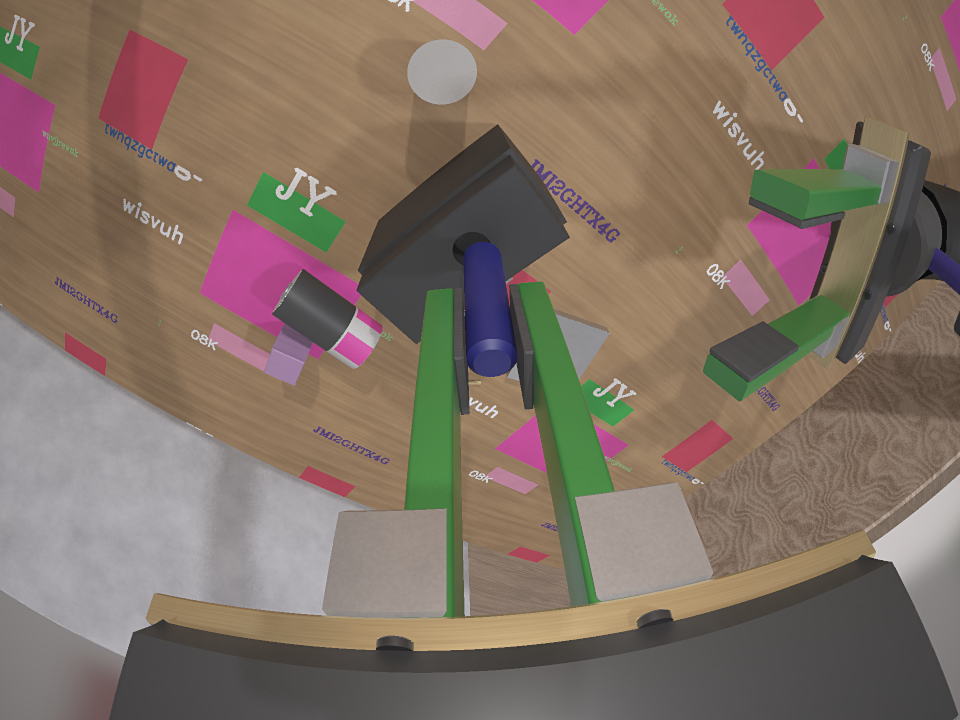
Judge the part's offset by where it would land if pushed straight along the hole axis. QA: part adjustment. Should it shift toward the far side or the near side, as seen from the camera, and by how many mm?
Near side, 2 mm
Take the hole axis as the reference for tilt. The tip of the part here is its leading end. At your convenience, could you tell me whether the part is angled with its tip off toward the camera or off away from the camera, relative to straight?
Toward
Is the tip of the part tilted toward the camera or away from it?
toward
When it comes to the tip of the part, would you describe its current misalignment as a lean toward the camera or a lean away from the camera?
Toward
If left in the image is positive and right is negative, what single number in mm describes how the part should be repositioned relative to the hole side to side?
+4 mm
